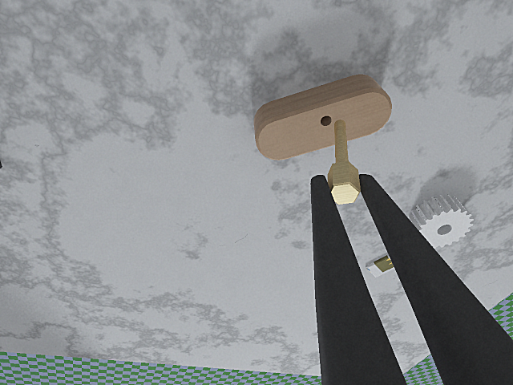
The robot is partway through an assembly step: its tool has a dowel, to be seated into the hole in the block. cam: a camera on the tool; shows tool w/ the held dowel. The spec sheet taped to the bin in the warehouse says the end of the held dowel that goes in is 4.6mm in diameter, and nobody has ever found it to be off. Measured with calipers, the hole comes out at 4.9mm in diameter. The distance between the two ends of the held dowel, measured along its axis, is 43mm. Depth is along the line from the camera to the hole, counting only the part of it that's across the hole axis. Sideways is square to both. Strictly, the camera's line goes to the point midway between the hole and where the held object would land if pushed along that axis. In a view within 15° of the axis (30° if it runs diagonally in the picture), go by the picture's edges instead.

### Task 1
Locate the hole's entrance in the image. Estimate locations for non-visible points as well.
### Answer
(326, 120)

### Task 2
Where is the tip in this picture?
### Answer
(339, 124)

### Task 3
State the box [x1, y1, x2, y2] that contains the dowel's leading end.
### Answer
[334, 119, 345, 129]

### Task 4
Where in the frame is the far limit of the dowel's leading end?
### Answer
(341, 128)

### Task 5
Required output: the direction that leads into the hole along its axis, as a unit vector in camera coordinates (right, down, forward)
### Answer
[-0.06, -0.62, 0.78]

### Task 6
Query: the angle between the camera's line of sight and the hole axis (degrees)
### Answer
31

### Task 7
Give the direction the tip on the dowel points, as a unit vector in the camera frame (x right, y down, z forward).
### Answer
[0.14, -0.67, 0.73]

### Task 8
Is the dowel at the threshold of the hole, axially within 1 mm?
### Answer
no

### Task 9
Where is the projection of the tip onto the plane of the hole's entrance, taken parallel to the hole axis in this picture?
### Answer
(335, 116)

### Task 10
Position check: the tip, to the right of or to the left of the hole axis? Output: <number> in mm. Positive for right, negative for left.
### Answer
4

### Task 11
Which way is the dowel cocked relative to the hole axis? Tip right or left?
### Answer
right

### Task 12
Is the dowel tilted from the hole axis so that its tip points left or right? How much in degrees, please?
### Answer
12° right

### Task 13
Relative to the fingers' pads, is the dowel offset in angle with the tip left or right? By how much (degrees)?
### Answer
12° right

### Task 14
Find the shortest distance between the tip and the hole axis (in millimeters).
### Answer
4
